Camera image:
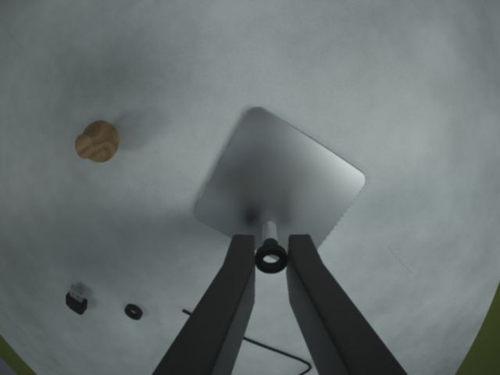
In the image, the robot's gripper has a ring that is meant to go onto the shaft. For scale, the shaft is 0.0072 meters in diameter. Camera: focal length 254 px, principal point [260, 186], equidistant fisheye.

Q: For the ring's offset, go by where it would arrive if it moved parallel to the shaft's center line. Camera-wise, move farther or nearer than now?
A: Nearer
